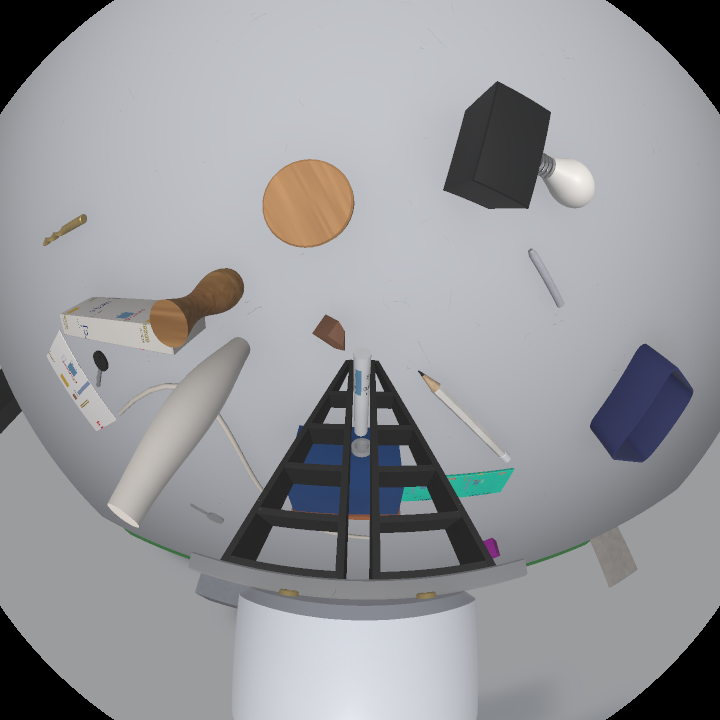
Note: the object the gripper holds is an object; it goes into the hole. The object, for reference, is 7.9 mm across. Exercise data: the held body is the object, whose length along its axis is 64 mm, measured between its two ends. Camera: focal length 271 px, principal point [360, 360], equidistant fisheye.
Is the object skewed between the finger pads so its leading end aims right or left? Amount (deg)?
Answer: 0°
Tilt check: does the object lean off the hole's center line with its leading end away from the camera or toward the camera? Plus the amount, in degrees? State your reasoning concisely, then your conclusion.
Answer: If it were straight, the object would be seen about 46° from end-on
It's seen about 32° from end-on
Its rear end leans 46 - 32 = 14° toward the camera, so its leading end points away from the camera
Final answer: away, 14°
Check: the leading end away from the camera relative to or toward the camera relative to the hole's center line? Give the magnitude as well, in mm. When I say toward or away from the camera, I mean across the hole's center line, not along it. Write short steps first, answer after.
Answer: Leading end at [360, 430], hole at [361, 445]
Gap along the axis ≈ 9.3 mm
Pushed straight in, it lands at [360, 441]
Its miss has a component of 4.4 px away from the camera
Scale that way ≈ 1.14 px/mm
Offset = 4.4 / 1.14 = 3.9 mm
Final answer: away, 3.9 mm
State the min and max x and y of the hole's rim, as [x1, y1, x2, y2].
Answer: [354, 440, 368, 450]
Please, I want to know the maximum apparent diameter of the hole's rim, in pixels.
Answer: 14 px
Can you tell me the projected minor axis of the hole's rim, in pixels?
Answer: 10 px
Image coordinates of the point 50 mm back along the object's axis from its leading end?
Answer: [361, 374]
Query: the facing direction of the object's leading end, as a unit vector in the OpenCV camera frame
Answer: [-0.01, 0.73, 0.69]
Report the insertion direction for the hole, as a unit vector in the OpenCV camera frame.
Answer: [0.00, 0.87, 0.49]
